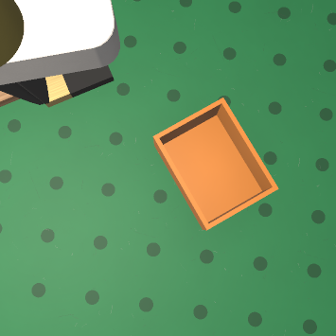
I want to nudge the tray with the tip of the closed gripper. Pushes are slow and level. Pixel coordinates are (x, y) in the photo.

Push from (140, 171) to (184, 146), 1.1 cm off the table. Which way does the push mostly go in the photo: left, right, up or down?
right

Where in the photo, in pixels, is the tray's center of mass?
(212, 166)

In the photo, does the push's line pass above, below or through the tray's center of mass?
Above it

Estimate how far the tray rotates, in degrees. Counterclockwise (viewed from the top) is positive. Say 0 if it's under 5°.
-26
